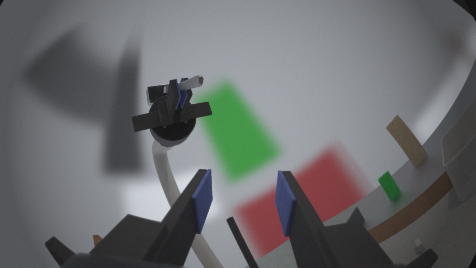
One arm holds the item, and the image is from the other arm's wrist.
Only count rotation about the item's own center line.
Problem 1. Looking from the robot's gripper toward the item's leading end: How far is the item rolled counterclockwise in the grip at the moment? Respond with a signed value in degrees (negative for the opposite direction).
11.6
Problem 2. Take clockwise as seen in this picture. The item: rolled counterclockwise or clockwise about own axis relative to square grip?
Clockwise
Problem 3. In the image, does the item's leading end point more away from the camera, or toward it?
Toward
